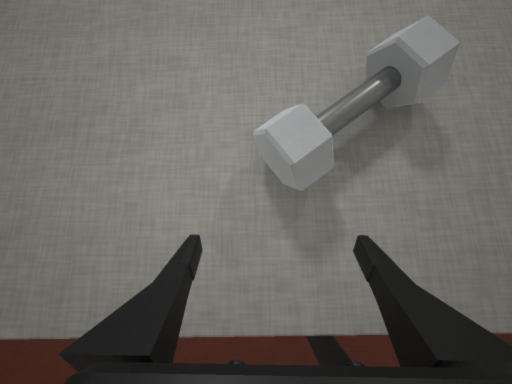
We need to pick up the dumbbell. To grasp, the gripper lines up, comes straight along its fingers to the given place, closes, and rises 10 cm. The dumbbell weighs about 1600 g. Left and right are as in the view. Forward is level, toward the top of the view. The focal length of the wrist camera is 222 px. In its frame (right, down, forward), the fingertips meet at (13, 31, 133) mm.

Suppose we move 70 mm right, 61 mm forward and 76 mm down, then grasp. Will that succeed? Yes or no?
No

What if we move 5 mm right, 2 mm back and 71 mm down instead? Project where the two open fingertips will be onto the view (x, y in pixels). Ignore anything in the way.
(227, 243) and (328, 243)

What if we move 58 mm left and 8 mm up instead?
(97, 242) and (257, 243)
